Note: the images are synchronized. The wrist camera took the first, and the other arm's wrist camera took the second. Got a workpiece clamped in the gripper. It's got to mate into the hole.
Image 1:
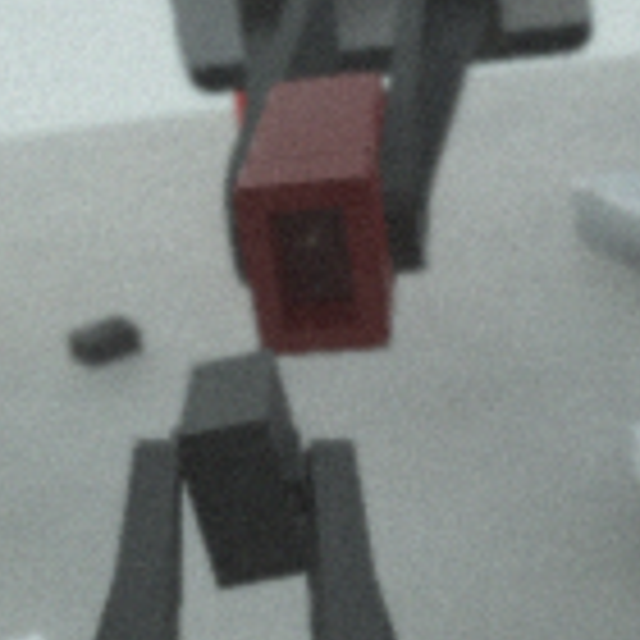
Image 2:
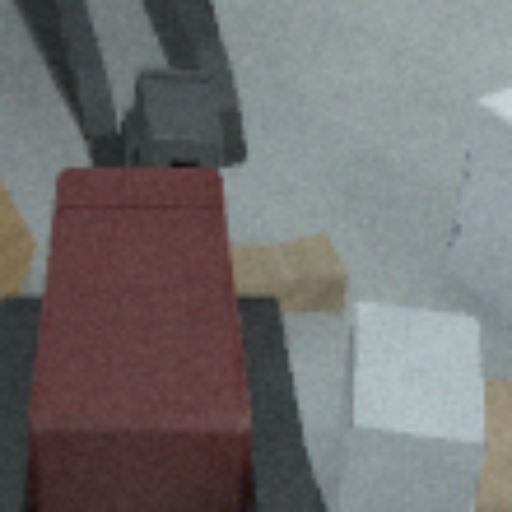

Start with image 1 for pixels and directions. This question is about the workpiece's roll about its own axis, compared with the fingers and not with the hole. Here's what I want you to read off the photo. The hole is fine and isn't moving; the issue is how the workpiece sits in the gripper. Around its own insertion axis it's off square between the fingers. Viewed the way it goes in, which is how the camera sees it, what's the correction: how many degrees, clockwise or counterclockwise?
15 degrees clockwise
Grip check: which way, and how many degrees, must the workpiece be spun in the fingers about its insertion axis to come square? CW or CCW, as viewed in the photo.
CW 15°
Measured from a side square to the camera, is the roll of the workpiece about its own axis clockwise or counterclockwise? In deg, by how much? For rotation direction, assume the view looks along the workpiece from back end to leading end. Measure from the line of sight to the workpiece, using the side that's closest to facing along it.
21° counterclockwise
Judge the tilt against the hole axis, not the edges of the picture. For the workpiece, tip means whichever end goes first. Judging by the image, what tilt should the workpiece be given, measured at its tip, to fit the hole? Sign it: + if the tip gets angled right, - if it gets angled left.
4°
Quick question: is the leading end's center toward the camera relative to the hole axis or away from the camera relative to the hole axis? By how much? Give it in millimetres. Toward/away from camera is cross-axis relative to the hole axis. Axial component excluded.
6.0 mm away
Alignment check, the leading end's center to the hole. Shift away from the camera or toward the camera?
Toward
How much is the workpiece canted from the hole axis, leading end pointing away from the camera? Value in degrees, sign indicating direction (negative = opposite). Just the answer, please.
5
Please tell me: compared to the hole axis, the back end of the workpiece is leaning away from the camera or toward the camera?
Toward
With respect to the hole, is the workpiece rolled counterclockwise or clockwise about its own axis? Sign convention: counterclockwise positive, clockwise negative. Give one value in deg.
6
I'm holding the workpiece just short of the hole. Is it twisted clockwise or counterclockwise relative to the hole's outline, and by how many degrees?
Counterclockwise, 6 degrees.
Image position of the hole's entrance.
(313, 270)
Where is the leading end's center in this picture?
(251, 419)
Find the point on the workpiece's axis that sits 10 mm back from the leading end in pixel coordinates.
(245, 469)
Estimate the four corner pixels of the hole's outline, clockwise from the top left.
(264, 213), (342, 205), (360, 325), (284, 331)
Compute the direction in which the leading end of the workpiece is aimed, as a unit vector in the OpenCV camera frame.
[0.07, -0.30, 0.95]
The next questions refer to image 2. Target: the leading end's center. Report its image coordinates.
(180, 194)
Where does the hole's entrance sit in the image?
(139, 270)
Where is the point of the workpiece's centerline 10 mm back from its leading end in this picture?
(171, 152)
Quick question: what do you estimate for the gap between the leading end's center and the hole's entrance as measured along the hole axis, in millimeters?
24.5
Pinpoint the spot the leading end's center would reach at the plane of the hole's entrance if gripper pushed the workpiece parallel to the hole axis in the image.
(187, 310)
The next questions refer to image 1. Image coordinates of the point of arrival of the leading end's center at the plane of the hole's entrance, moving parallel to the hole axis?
(278, 308)
